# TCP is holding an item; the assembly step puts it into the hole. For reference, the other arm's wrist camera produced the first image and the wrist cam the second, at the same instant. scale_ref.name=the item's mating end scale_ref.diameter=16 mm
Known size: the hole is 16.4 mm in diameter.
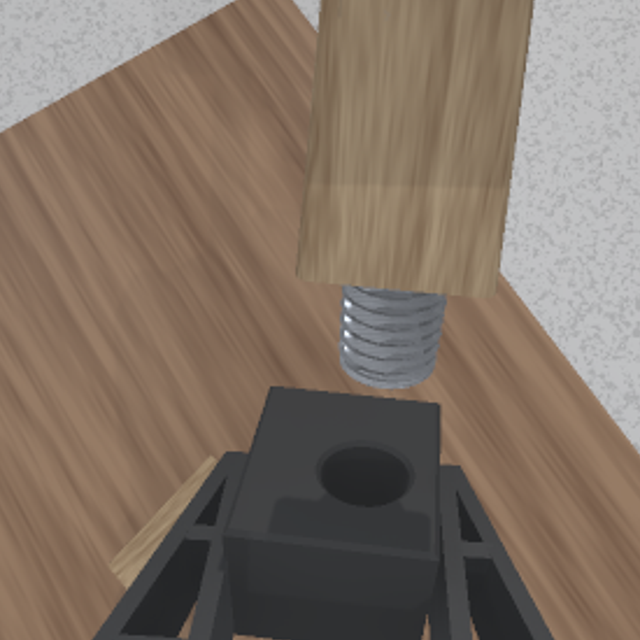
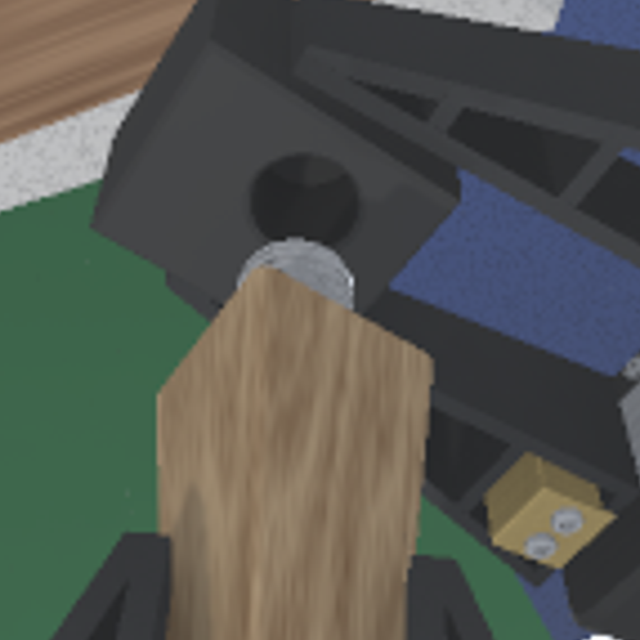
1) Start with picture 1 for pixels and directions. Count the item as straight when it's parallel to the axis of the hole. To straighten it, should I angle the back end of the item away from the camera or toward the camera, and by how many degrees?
Away from the camera, 2 degrees
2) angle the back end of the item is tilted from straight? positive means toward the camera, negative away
+2°
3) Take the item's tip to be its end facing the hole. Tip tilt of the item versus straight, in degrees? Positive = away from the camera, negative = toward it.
+2°
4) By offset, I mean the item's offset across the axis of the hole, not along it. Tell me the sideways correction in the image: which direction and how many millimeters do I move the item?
Left, 2 mm
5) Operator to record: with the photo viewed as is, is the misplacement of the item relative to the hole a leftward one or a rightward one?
Rightward
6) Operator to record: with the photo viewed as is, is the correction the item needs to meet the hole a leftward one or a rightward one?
Leftward
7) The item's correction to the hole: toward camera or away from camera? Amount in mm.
Toward camera, 1 mm.
